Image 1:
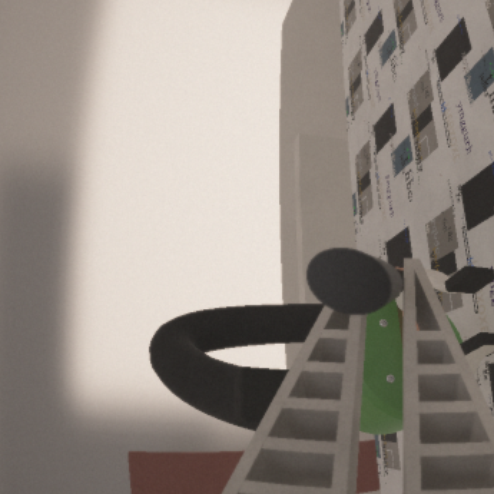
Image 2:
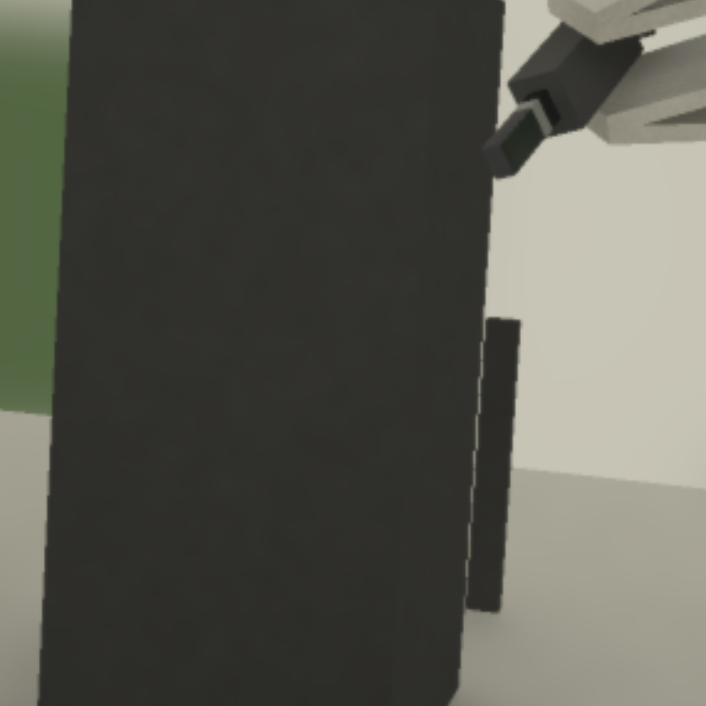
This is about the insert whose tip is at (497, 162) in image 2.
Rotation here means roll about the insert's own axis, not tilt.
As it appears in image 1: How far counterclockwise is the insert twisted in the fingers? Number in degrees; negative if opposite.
-18
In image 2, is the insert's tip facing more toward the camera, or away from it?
toward
